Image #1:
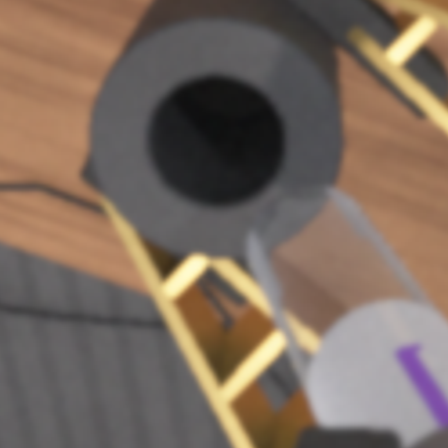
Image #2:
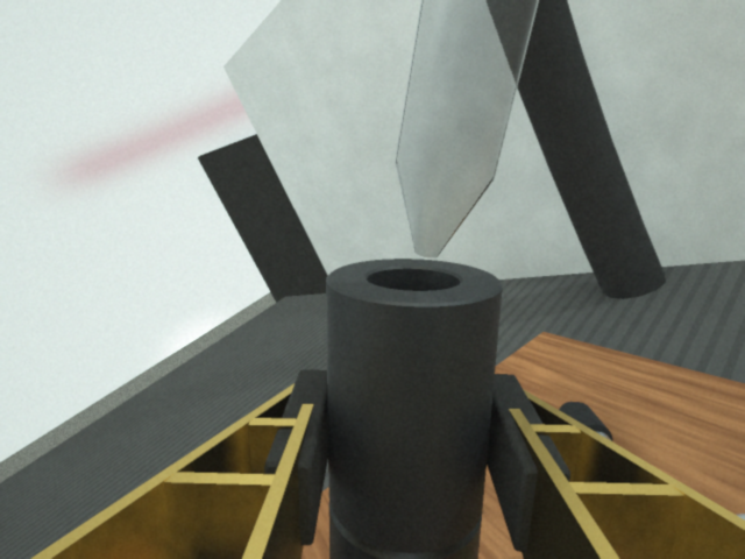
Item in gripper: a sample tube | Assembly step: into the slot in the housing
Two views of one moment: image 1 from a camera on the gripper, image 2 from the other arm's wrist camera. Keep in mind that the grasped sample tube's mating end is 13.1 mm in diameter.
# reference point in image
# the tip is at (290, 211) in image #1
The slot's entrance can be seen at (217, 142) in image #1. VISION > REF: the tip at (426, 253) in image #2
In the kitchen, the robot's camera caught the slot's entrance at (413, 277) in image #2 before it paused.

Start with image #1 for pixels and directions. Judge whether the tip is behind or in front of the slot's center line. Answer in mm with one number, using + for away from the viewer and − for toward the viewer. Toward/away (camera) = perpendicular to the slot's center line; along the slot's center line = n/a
5.0
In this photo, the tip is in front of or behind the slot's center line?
Behind
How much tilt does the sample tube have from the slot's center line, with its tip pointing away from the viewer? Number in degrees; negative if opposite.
2
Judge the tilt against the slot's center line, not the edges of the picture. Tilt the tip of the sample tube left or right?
Right
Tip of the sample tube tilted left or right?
Left
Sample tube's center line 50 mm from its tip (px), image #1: (402, 401)
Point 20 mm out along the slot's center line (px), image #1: (204, 197)
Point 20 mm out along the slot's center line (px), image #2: (417, 151)
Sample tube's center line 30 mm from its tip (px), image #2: (476, 10)
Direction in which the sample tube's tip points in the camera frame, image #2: [-0.15, 0.91, 0.39]
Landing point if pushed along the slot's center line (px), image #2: (424, 295)
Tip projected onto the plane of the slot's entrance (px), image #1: (291, 194)
